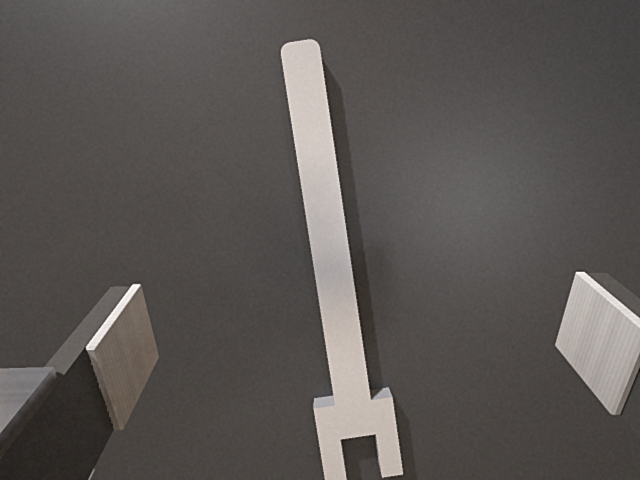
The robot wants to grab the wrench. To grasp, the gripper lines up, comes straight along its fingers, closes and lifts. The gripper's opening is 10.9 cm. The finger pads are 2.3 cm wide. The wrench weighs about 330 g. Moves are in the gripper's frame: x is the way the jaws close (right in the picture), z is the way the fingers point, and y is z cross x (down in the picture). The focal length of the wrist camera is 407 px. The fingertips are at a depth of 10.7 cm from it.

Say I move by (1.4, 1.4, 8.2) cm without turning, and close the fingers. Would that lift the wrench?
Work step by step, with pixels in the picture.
Open fingertips: (252, 235) and (489, 229)
Their height above the table: 1.0 cm
Way in: clear.
The fingers overlap it by 0.5 cm from their tips.
Width at the pads: 1.7 cm
Once gripped, the pads press on it about 5° from head-on.
Weight: about 330 g
Center of mass: (335, 290)
The pads can hold that.
Answer: Yes.

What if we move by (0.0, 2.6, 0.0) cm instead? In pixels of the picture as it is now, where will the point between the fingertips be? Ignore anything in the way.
(356, 388)

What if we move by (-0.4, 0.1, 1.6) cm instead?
(337, 286)

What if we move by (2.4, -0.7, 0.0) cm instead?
(452, 290)

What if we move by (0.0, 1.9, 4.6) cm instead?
(345, 284)

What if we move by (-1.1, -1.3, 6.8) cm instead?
(313, 189)

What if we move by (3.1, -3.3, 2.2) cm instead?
(463, 167)

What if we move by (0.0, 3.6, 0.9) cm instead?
(353, 389)
